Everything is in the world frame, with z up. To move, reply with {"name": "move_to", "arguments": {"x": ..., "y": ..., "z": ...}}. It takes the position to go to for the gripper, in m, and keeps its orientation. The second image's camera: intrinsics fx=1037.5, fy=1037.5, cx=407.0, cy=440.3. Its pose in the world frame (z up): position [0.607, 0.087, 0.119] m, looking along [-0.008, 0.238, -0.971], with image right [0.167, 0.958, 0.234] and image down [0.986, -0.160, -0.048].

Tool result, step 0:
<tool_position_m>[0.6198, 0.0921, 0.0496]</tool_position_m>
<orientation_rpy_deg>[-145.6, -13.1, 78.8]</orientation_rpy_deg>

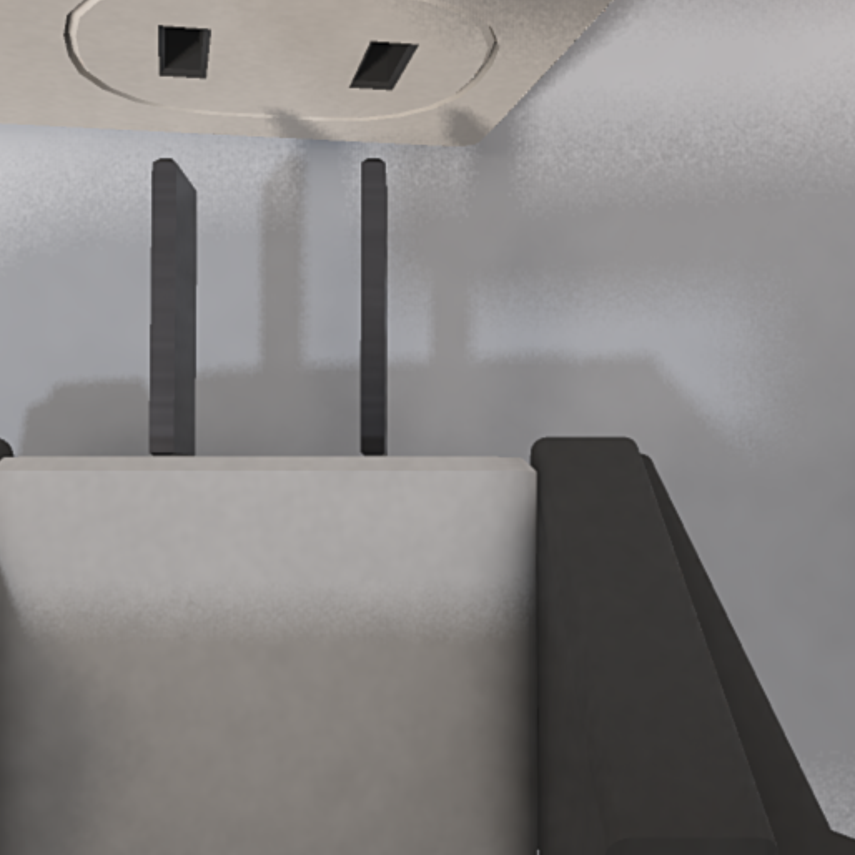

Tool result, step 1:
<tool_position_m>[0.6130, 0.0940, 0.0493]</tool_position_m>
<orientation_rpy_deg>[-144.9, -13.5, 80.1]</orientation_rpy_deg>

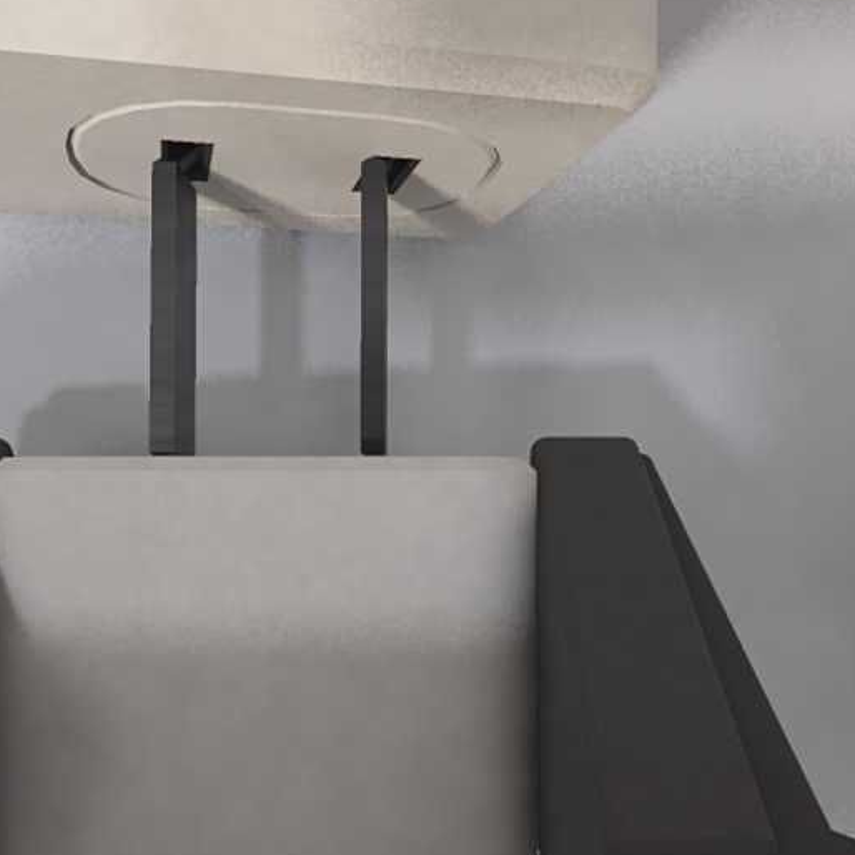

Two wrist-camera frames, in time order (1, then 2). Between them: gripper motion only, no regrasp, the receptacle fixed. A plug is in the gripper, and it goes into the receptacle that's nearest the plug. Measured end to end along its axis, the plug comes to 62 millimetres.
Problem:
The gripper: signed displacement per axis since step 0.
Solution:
[-0.0068, 0.0019, -0.0003]

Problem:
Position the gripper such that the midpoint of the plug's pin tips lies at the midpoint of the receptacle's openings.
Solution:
{"name": "move_to", "arguments": {"x": 0.6130, "y": 0.0948, "z": 0.0495}}
